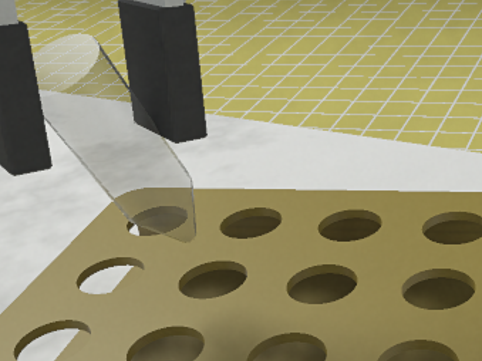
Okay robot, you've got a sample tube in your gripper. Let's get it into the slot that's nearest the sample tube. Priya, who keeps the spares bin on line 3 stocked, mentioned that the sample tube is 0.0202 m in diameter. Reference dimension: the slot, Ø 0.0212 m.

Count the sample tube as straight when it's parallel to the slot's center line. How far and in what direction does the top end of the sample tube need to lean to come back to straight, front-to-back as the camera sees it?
18° away from the camera
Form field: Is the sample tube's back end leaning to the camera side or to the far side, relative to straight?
The back end leans 18° to the camera side.
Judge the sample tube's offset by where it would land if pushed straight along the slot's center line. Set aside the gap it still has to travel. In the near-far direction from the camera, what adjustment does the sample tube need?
Move it farther from the camera.
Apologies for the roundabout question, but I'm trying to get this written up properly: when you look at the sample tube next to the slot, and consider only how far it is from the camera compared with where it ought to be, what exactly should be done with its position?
Move it farther from the camera
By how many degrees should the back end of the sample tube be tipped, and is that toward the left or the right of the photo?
17°, toward the right.
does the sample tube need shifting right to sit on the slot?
yes
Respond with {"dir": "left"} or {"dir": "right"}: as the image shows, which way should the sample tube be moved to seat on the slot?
{"dir": "right"}
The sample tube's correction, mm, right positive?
4 mm
